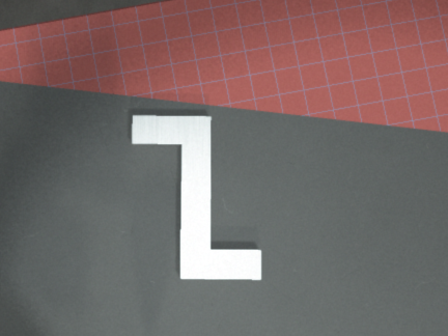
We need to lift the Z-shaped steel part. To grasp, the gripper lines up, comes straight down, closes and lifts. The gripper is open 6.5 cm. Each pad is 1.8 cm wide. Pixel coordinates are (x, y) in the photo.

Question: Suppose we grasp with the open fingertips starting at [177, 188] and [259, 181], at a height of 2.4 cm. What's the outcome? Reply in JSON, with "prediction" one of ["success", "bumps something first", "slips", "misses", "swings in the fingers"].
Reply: {"prediction": "misses"}
